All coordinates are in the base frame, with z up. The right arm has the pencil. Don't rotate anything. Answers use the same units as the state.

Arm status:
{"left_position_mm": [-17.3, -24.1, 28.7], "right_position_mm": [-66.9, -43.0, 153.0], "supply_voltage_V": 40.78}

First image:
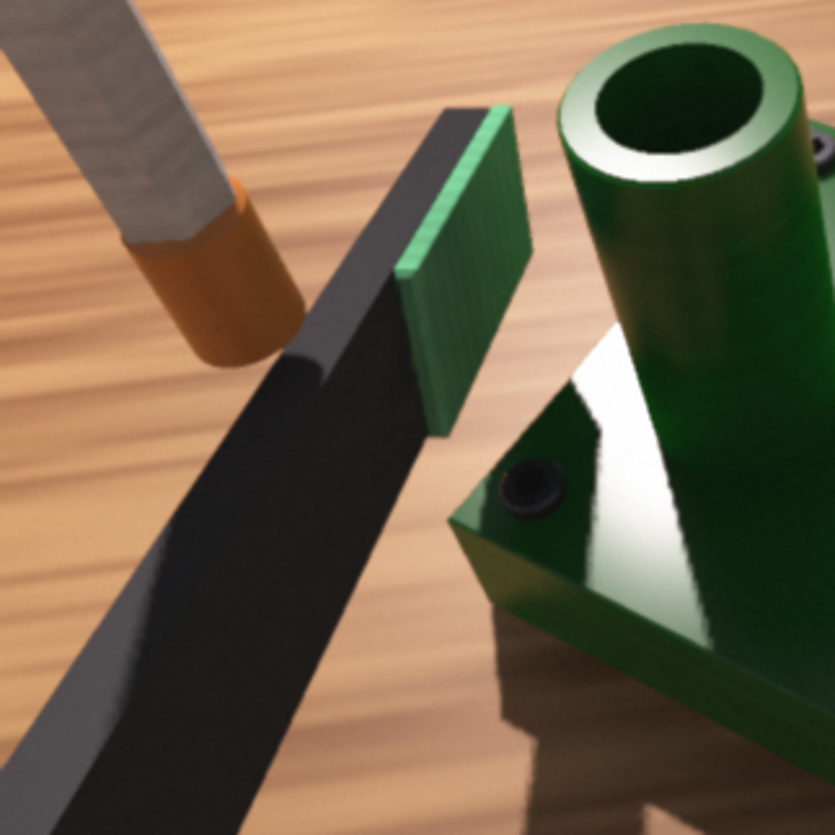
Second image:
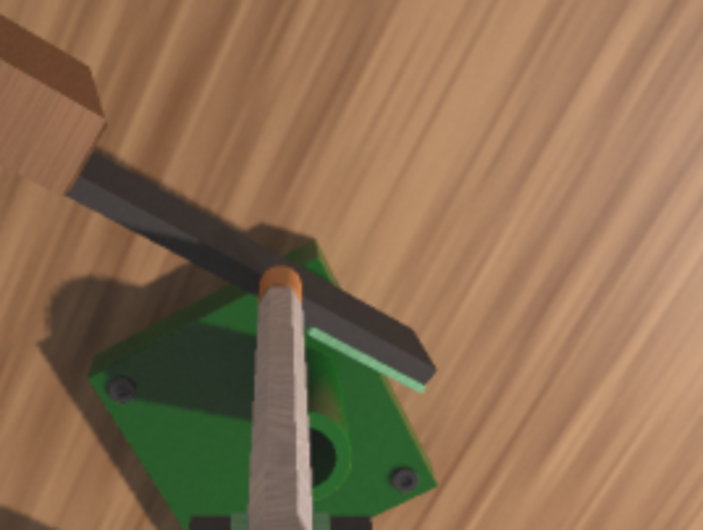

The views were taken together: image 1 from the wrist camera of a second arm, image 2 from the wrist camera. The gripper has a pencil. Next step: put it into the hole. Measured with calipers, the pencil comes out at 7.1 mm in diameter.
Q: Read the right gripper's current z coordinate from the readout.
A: 153.0
